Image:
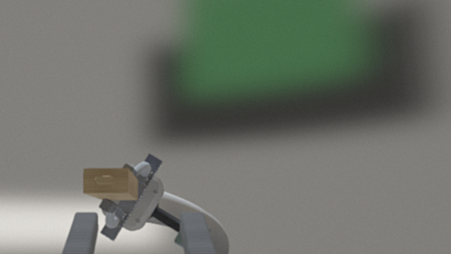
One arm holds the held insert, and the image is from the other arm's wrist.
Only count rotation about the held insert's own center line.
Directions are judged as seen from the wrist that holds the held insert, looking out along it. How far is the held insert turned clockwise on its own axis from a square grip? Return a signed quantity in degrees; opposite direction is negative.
32
